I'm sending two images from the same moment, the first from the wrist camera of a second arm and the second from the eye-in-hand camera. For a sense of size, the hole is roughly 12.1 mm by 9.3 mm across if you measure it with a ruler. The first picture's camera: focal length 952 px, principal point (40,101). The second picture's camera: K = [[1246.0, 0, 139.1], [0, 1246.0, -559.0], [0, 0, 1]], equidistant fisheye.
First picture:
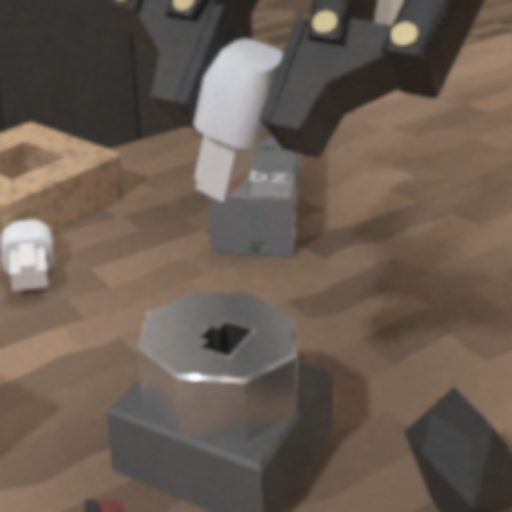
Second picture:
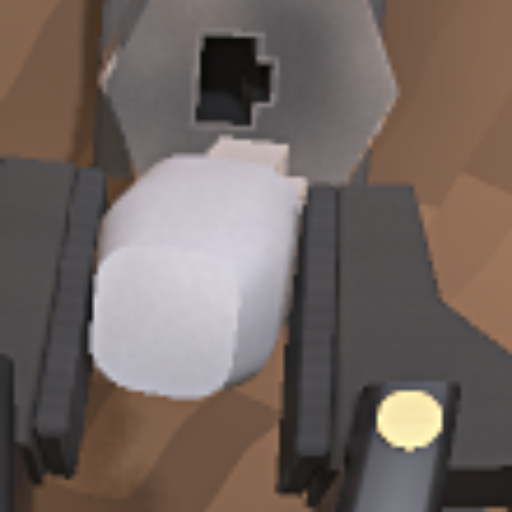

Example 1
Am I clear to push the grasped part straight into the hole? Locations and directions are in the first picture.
No. Swing the grasped part's back end 13° left and 9° away from the camera, pivoting on its tip. Shift the grasped part 1 mm toward the camera. Then slide it straight in.
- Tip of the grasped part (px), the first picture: (221,184)
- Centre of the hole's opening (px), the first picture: (227,338)
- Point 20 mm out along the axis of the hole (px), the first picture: (223,262)
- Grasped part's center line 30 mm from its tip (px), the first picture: (250,64)
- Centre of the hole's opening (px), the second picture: (226,80)
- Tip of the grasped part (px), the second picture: (249,194)
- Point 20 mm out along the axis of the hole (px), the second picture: (237,128)
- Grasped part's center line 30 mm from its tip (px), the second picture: (170,313)
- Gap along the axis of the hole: 39 mm
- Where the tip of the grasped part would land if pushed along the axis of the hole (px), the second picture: (226,86)
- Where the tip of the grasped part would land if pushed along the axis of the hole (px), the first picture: (228,336)
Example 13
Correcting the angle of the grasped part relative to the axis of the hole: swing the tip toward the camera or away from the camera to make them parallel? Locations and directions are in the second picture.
Toward
